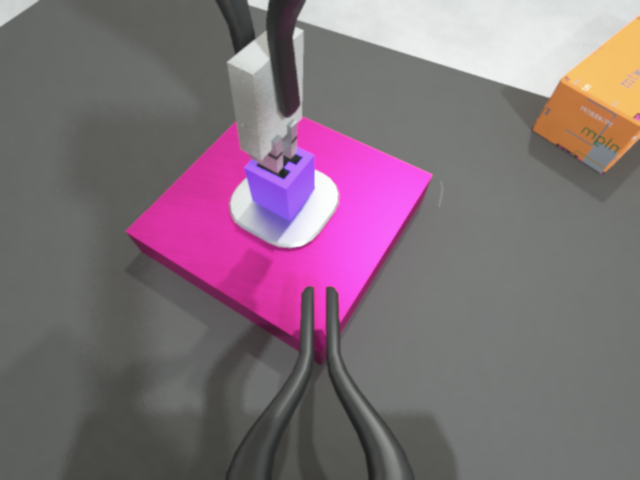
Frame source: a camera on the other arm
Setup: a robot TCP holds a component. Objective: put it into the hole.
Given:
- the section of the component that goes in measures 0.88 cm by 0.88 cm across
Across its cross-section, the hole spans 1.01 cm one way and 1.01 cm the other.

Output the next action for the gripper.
Swing the component's upper end 3° to the left, pivoting on its tip. Shift the component 1.4 mm to the right and 7.9 mm away from the viewer. Then slide it straight in.
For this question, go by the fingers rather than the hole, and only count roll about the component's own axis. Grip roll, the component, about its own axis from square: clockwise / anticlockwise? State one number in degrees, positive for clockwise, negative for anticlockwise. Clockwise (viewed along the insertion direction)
-6
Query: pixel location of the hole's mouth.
x=279, y=161
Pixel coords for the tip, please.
x=273, y=155
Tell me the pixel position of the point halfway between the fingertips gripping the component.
x=273, y=103
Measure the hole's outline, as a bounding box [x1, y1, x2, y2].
[257, 144, 301, 179]
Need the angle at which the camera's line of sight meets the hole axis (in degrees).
41°
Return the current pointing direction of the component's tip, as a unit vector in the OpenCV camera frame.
[-0.05, 0.52, 0.86]
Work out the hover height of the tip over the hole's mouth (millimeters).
11.4 mm
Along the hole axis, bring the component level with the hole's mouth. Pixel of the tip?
x=277, y=182
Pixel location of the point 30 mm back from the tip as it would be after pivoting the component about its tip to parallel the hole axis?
x=258, y=54
